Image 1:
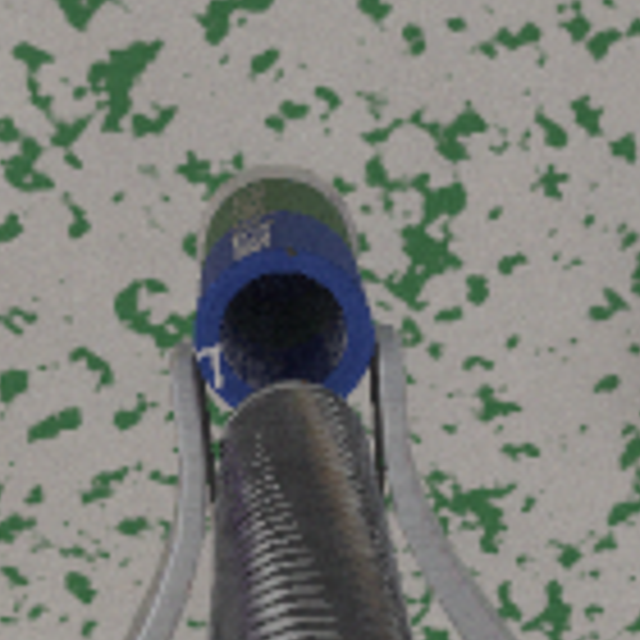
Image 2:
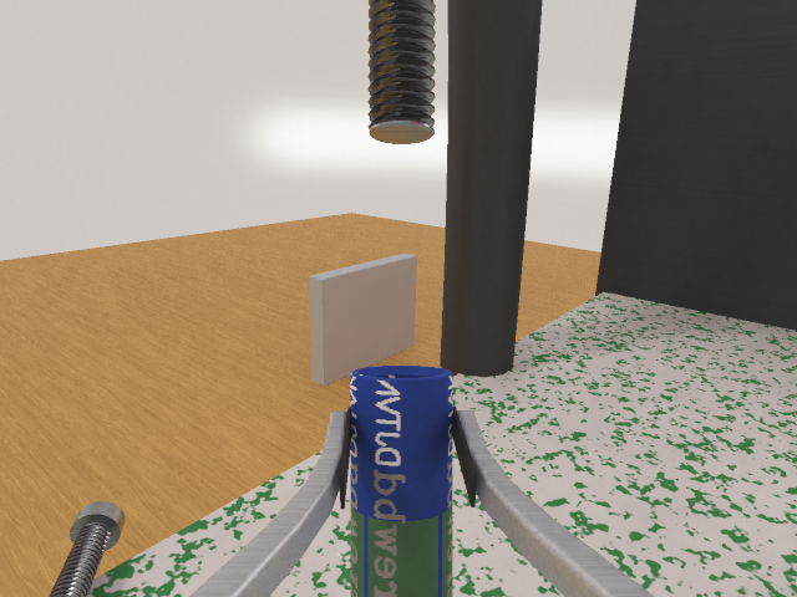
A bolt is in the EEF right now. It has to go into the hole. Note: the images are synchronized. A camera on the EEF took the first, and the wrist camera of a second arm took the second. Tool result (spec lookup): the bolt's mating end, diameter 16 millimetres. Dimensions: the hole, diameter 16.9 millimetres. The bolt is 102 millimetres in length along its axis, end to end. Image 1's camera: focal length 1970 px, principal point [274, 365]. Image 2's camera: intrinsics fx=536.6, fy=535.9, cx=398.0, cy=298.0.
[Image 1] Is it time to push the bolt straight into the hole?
Yes. It's lined up and straight, so push it straight in.
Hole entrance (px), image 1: [283, 337]
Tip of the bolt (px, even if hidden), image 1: [293, 451]
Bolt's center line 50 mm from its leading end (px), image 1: [308, 626]
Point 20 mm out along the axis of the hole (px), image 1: [286, 373]
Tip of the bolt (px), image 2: [401, 135]
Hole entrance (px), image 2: [401, 371]
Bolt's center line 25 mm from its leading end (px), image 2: [401, 29]
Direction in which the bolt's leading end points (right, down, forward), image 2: [0.00, 1.00, 0.00]
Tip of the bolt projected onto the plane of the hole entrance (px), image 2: [401, 371]
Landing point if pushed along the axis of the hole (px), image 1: [284, 334]
